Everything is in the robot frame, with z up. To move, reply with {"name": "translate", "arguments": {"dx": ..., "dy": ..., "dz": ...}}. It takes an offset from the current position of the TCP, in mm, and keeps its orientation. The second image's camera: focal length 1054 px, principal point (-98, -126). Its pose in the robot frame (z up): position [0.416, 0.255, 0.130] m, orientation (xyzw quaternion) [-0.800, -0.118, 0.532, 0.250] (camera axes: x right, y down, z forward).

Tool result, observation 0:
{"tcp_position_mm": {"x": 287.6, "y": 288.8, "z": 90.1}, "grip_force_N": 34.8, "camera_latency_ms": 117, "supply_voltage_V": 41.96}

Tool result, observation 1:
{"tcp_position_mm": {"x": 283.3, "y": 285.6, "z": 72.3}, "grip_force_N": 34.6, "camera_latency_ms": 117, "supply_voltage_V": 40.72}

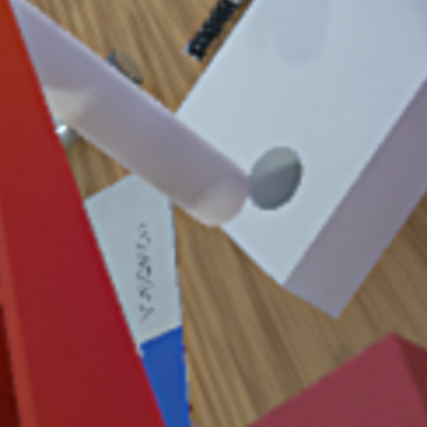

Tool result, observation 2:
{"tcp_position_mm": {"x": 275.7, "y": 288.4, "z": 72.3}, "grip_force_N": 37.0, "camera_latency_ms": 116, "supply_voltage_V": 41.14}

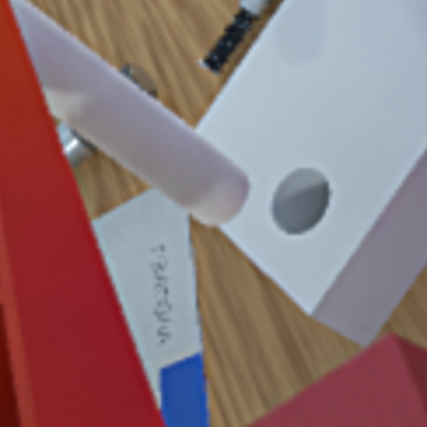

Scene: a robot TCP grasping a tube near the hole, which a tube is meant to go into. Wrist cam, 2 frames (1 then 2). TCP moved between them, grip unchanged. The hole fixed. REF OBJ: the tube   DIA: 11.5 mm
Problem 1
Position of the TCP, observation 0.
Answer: {"x": 287.6, "y": 288.8, "z": 90.1}
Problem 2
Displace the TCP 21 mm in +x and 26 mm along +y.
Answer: {"name": "translate", "arguments": {"dx": 21.0, "dy": 26.0, "dz": 0.0}}
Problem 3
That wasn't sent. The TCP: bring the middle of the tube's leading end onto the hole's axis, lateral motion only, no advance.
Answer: {"name": "translate", "arguments": {"dx": -2.9, "dy": 7.0, "dz": 0.0}}
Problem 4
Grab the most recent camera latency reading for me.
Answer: 116 ms
